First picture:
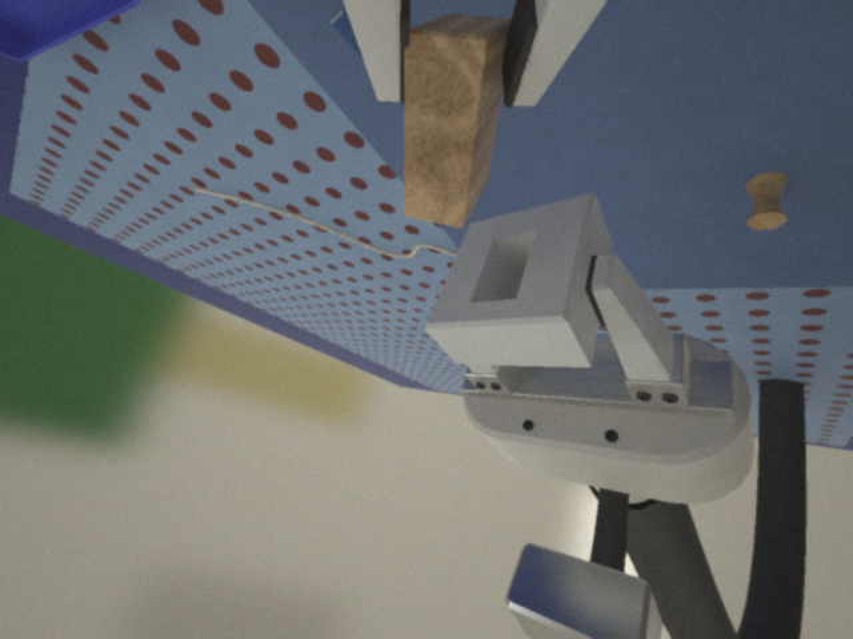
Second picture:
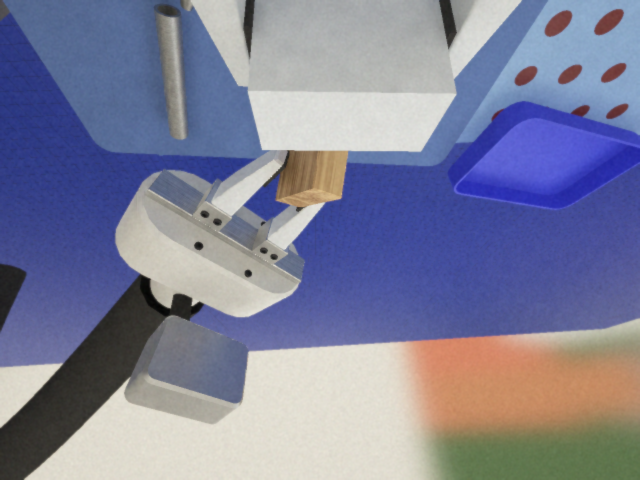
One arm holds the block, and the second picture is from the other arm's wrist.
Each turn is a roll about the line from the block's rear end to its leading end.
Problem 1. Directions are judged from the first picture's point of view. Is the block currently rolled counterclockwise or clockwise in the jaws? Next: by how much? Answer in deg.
20 degrees clockwise
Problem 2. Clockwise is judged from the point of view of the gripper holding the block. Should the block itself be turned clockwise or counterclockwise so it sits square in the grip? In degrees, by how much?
20 degrees counterclockwise
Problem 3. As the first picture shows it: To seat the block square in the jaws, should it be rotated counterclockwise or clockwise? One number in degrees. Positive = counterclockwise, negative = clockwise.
20
